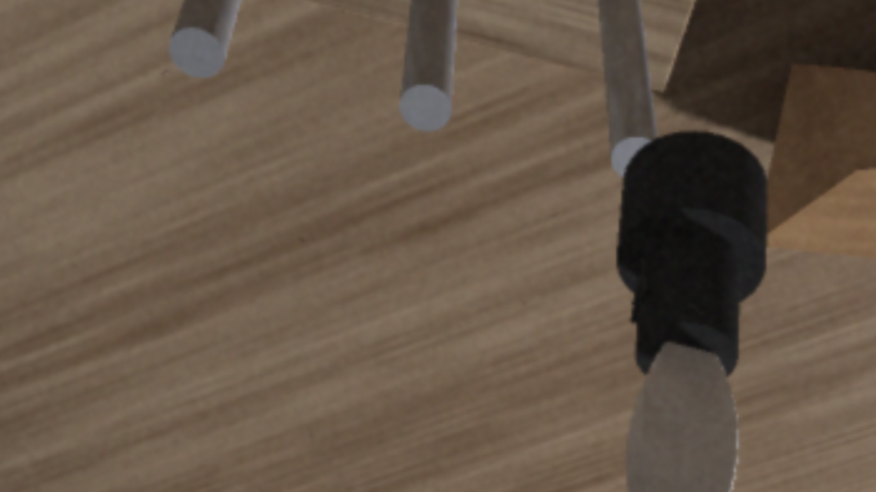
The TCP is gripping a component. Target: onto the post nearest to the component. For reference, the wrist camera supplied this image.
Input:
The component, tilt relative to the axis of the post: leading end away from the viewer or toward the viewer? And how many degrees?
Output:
10° toward
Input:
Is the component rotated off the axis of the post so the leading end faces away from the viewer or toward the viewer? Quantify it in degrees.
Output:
10° toward
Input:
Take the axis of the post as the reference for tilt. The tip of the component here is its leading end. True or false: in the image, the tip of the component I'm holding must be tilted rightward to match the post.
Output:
False
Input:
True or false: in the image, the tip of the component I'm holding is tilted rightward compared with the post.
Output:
True
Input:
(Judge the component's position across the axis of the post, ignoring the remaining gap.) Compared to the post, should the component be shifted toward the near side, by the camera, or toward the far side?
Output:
Toward the far side, 4 mm.
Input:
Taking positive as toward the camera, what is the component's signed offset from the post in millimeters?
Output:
+4 mm
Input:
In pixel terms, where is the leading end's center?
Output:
(695, 185)
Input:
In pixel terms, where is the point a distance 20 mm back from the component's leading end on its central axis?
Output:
(688, 322)
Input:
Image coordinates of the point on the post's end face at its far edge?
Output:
(638, 179)
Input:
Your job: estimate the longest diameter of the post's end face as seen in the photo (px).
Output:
49
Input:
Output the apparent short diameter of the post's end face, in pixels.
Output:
43
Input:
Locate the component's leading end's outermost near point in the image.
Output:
(687, 128)
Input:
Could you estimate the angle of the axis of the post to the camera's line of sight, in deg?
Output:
32
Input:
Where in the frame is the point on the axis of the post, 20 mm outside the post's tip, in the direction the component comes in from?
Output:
(646, 258)
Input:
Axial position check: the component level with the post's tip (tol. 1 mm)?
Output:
no
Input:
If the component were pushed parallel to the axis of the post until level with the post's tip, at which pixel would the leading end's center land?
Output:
(685, 120)
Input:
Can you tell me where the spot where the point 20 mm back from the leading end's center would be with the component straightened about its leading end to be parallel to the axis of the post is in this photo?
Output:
(712, 296)
